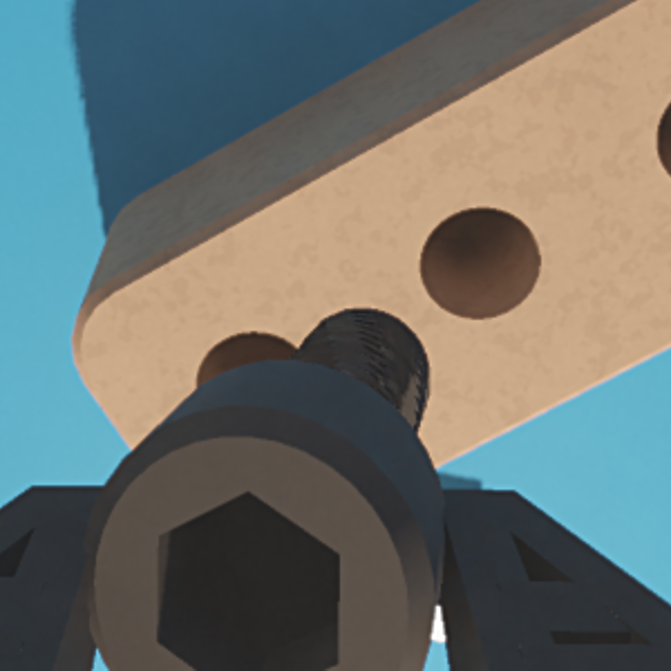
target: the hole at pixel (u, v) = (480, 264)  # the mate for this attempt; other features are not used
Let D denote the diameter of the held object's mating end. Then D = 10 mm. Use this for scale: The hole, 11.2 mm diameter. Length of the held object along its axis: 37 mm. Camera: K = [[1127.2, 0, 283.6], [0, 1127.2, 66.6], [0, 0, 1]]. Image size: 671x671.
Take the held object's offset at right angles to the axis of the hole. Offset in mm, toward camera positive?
4 mm

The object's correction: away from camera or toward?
Away from the camera.

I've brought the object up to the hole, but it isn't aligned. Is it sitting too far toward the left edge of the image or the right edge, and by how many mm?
The left edge, 11 mm

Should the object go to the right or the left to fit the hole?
It should go to the right.

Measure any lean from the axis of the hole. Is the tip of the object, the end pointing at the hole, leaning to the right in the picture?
Yes

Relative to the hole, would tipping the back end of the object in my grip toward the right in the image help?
Yes

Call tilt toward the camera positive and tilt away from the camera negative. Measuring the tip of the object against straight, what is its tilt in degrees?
-17°
